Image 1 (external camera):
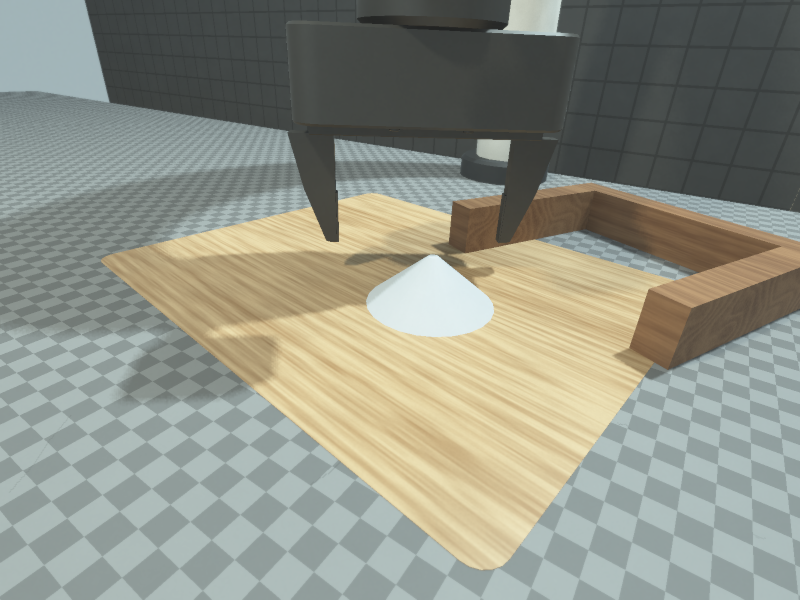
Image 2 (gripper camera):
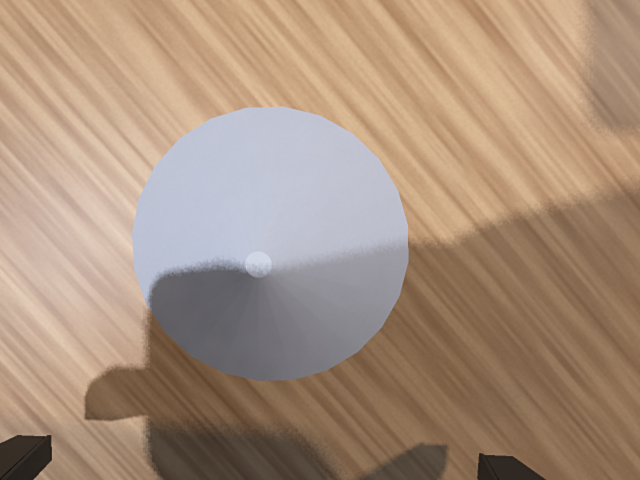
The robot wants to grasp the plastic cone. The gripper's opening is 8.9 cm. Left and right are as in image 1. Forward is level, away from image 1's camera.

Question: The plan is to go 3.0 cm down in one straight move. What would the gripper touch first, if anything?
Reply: The table
